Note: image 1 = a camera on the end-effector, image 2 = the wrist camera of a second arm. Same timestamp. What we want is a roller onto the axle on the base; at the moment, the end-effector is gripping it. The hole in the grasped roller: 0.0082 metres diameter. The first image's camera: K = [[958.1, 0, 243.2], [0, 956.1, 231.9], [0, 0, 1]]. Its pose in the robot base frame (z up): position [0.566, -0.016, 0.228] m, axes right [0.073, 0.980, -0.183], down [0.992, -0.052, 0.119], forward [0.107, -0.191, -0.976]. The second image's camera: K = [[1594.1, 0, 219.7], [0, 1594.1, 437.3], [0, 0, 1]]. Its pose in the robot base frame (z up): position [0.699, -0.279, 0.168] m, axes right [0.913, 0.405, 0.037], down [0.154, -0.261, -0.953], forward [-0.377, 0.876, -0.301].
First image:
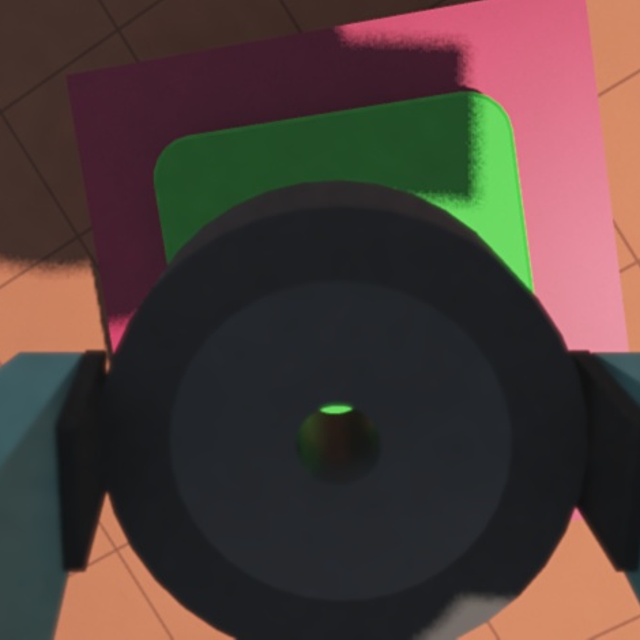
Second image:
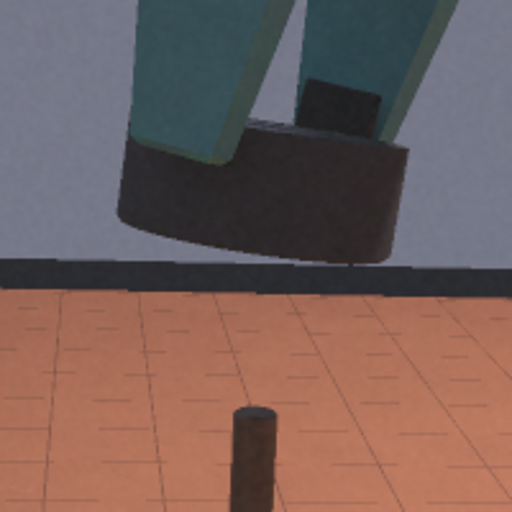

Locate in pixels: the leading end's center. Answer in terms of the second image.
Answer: (253, 238)
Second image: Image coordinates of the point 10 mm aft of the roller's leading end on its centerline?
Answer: (261, 180)
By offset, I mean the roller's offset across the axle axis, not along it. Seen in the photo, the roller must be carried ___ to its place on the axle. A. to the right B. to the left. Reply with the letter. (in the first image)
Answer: B
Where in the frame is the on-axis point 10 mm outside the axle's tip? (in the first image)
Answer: (318, 368)
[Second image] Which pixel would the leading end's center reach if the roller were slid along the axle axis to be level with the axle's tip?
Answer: (245, 402)
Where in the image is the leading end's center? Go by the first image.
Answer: (334, 380)
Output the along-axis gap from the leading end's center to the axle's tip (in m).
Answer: 0.029 m
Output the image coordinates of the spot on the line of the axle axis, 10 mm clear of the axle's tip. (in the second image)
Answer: (258, 355)
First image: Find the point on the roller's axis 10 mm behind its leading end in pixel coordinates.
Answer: (336, 411)
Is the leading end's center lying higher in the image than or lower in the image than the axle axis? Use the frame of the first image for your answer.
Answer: Higher
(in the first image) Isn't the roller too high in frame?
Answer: Yes
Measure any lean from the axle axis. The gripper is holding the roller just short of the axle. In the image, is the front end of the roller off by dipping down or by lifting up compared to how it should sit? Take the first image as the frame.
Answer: up
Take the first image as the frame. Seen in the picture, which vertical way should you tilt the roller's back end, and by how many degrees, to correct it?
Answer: Up, 3.7°
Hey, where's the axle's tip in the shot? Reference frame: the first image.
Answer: (325, 351)
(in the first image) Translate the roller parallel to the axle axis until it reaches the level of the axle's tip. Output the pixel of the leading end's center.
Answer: (352, 326)
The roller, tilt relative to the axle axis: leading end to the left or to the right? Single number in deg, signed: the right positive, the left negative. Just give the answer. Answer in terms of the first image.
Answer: -6.5
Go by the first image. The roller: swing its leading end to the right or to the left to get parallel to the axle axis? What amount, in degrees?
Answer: Right, 6.5°
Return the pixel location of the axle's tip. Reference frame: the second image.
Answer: (255, 411)
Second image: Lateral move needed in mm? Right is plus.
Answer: 2 mm
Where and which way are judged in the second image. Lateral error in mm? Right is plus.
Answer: -2 mm
